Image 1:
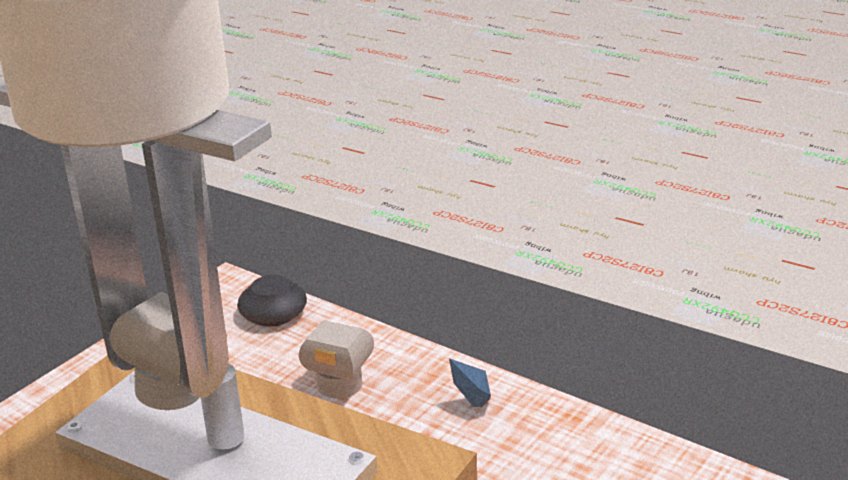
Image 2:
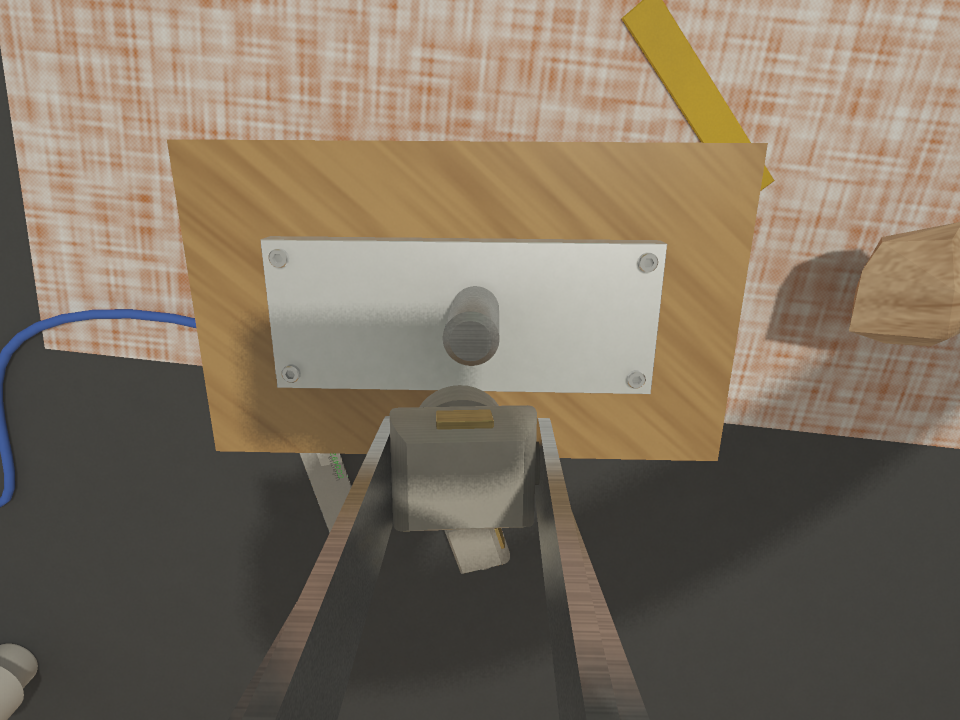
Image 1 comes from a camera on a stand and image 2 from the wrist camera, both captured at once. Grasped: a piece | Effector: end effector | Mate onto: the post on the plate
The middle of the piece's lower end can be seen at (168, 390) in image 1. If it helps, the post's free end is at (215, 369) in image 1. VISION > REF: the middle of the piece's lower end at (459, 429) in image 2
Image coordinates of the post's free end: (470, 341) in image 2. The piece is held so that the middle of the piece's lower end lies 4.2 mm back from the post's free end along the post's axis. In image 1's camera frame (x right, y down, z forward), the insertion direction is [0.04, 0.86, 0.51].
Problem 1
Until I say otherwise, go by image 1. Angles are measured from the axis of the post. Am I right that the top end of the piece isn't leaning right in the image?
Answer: No
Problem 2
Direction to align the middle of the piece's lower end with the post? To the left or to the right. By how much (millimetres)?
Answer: Right, 18 mm
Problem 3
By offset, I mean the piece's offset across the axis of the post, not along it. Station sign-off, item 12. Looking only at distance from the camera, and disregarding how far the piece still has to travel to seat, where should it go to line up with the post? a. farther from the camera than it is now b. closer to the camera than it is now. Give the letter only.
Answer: a
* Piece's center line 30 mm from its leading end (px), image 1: (169, 322)
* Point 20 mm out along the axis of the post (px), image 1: (208, 325)
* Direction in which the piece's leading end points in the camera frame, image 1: [-0.10, 0.87, 0.47]
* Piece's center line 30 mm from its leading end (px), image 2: (465, 478)
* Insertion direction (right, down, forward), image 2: [0.03, -0.33, 0.94]
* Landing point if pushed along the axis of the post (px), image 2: (460, 422)
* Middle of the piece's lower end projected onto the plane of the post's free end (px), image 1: (170, 399)
